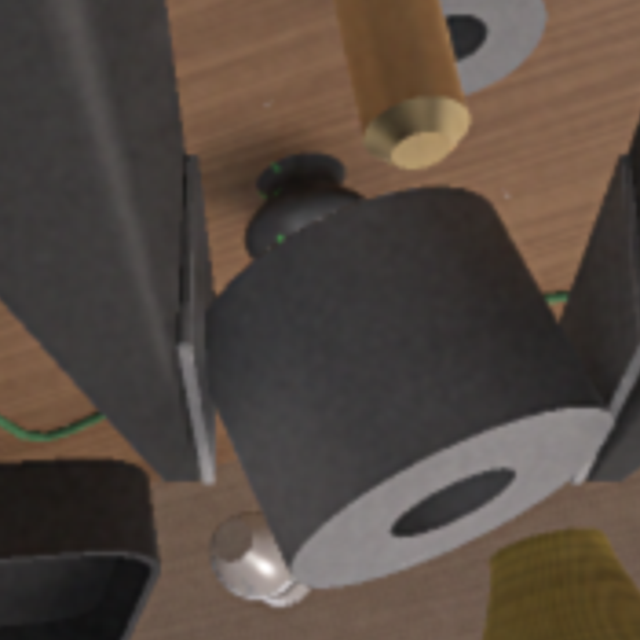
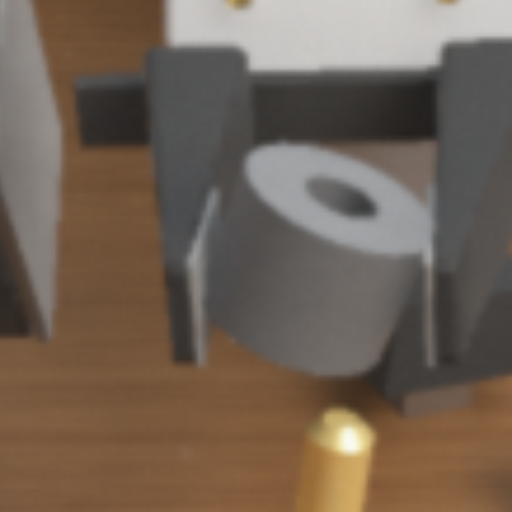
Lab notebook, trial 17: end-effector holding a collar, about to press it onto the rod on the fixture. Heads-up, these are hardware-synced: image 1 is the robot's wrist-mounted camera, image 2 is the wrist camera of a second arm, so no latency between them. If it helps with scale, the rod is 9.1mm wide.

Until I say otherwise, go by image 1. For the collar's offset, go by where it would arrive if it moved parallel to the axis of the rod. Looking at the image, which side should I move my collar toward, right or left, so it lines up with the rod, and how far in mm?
Right, 8 mm
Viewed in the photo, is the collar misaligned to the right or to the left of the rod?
Left
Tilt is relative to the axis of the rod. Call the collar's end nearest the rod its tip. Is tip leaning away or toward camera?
toward
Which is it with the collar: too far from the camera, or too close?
Too close to the camera, 4 mm.
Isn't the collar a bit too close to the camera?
Yes
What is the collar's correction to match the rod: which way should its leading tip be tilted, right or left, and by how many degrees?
Right, 13.7 degrees
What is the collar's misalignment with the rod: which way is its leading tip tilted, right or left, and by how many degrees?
Left, 13.7 degrees
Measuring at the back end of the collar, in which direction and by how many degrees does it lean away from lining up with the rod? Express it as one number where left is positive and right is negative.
-13.7°
